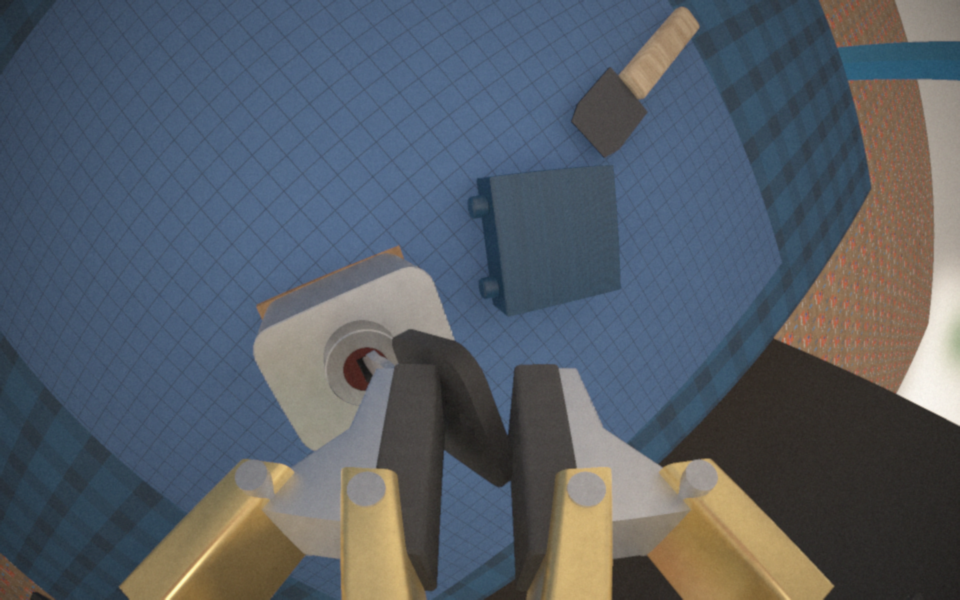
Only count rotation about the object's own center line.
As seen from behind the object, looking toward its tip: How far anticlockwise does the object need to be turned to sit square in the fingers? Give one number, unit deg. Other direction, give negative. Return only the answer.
-22
